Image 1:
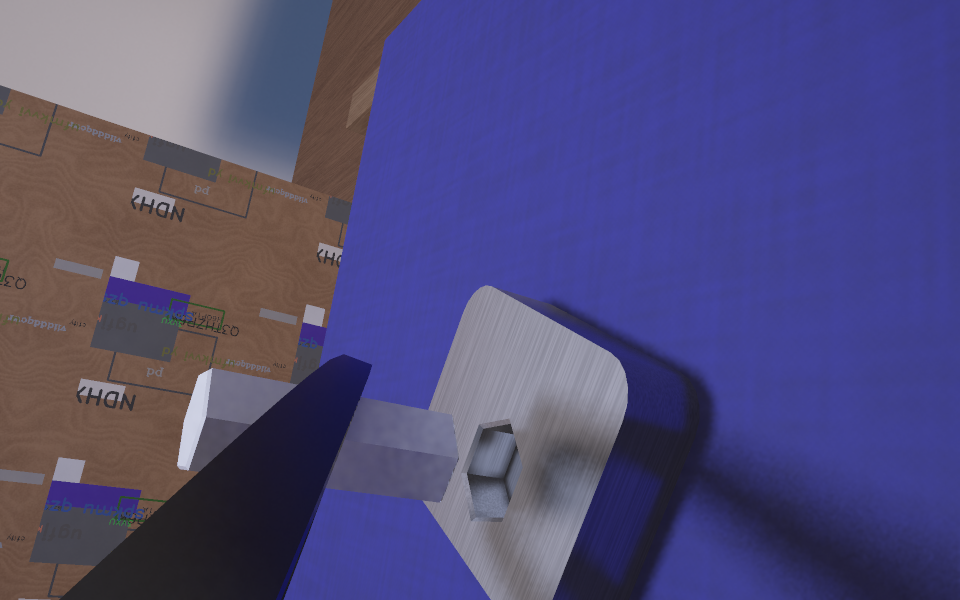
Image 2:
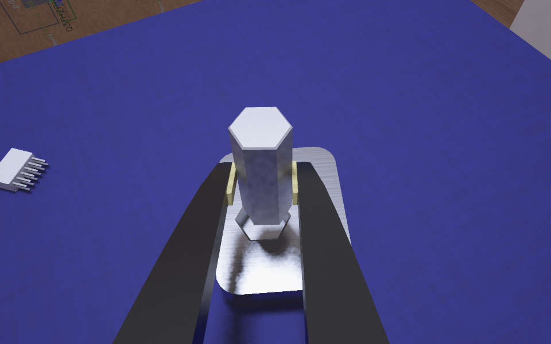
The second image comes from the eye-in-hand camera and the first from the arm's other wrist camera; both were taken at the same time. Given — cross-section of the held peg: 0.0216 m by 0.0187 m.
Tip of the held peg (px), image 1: x=437, y=458
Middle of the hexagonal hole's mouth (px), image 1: x=489, y=470
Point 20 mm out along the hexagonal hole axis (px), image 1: x=415, y=458
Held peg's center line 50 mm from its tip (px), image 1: x=205, y=420
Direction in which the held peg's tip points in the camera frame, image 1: [0.85, 0.24, 0.46]
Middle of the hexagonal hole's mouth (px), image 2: x=263, y=217
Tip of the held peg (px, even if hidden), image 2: x=267, y=206
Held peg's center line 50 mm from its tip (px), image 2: x=260, y=131
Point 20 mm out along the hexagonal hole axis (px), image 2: x=260, y=196
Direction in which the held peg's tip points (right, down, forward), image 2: [0.03, 0.57, 0.82]
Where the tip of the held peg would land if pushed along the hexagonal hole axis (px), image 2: x=268, y=223
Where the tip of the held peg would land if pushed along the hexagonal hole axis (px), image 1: x=499, y=468
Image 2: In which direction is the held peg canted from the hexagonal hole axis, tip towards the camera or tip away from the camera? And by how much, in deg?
Towards, 1°
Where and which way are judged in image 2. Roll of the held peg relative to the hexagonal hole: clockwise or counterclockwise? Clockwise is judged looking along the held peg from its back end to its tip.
Clockwise
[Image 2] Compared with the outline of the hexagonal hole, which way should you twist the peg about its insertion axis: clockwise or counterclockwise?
Twist it counterclockwise.
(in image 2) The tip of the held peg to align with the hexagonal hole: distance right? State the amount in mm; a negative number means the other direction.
-2.3
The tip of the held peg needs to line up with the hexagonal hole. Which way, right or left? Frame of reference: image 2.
Left
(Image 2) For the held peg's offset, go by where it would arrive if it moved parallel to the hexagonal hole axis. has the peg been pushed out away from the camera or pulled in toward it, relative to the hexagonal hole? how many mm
pulled in toward the camera, 3.5 mm
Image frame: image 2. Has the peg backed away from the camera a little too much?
No
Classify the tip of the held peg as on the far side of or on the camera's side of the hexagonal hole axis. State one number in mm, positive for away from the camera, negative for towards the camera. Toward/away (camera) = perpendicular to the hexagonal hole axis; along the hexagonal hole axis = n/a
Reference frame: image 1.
-4.1
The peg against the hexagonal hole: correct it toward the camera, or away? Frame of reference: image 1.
away
